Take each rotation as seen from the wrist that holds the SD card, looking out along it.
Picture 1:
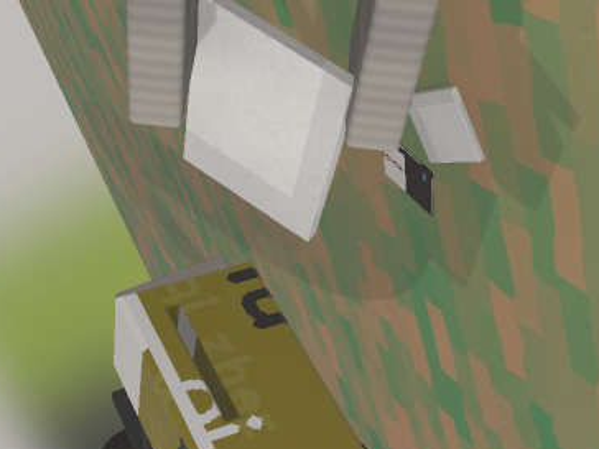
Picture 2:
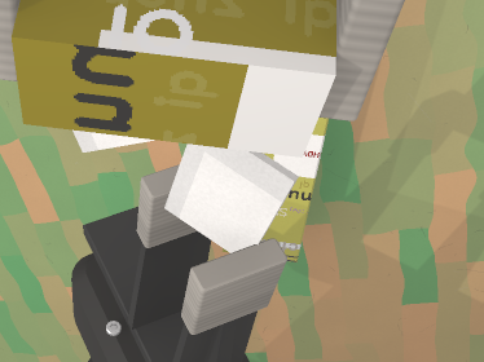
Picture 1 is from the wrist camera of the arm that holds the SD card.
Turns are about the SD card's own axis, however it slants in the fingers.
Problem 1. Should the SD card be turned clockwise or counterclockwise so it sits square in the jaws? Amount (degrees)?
Counterclockwise, 31°

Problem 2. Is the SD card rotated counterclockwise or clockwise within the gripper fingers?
Clockwise

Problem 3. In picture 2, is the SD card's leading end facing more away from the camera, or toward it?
Toward
